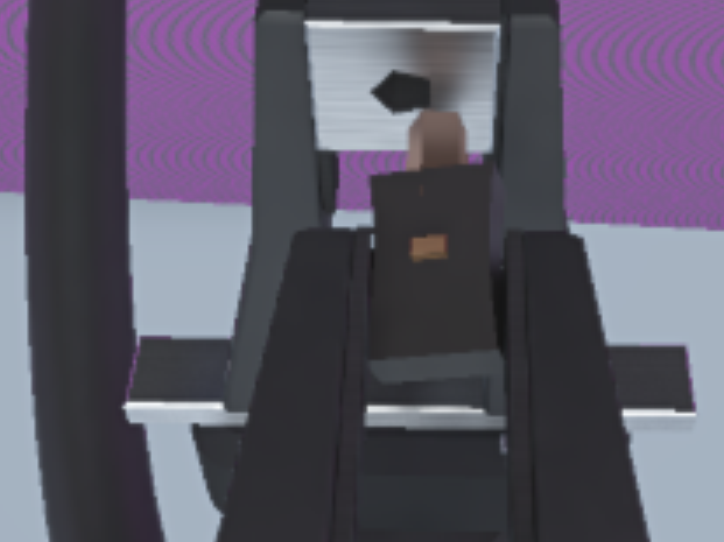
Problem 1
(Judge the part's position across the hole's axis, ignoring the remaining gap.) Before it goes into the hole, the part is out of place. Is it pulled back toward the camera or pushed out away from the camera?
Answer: Pushed out

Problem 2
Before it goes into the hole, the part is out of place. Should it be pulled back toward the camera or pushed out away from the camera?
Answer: Pulled back

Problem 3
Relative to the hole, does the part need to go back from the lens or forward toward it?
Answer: Forward toward the lens, 2 mm.

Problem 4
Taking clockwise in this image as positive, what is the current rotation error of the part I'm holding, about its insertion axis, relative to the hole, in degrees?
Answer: -14°

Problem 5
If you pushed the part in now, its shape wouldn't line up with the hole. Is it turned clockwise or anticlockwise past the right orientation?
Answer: It's turned anticlockwise past it.

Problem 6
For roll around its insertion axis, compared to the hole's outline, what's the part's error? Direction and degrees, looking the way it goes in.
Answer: Counterclockwise 14°

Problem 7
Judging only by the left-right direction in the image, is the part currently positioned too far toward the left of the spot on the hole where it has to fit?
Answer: No

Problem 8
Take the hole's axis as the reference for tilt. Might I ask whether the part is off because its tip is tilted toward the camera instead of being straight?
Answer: Yes

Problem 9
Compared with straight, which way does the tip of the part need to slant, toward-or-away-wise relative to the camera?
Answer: Away from the camera

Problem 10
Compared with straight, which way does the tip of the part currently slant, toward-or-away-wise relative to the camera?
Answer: Toward the camera
